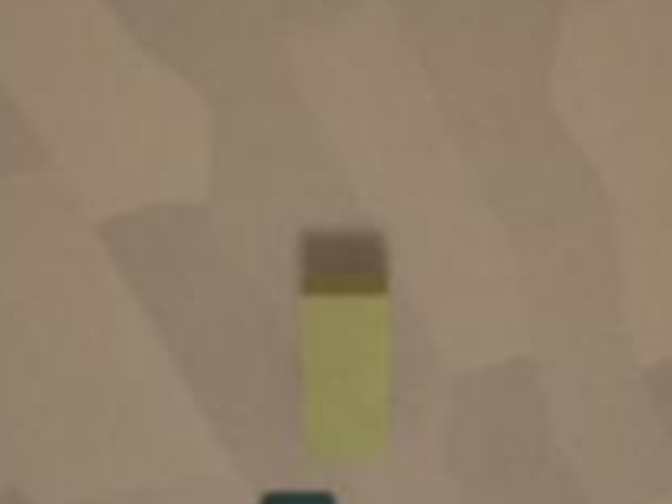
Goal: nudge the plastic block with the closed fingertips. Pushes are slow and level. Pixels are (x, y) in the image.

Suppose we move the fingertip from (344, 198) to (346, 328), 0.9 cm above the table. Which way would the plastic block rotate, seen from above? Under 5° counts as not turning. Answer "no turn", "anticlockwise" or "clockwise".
no turn
